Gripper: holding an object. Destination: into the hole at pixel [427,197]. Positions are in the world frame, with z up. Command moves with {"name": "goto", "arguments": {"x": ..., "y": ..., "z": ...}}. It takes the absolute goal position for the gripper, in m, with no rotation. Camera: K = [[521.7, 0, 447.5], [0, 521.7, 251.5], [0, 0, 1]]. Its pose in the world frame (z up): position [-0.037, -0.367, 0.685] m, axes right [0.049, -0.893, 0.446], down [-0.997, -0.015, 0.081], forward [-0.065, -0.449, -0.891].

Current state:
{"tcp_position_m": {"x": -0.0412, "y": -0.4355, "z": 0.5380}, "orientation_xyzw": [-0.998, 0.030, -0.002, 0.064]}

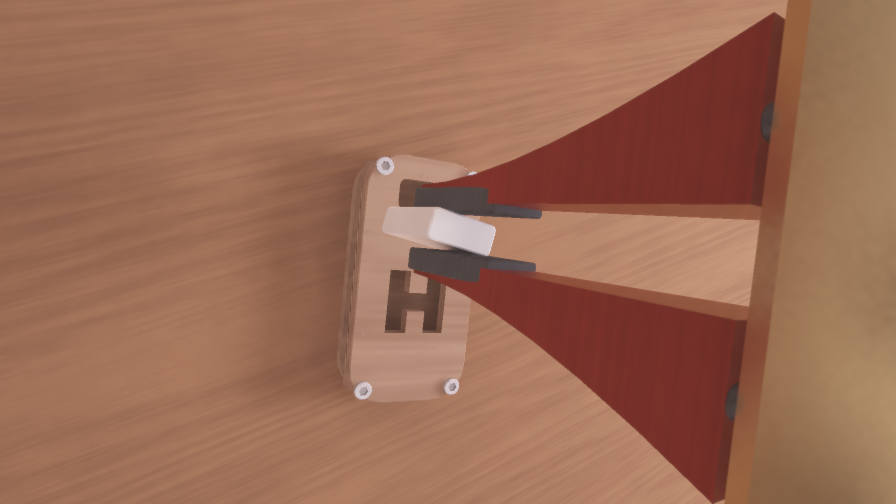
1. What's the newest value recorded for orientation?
[-0.998, 0.030, -0.002, 0.064]
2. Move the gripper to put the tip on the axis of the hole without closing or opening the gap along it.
{"name": "goto", "arguments": {"x": -0.0300, "y": -0.4481, "z": 0.5380}}
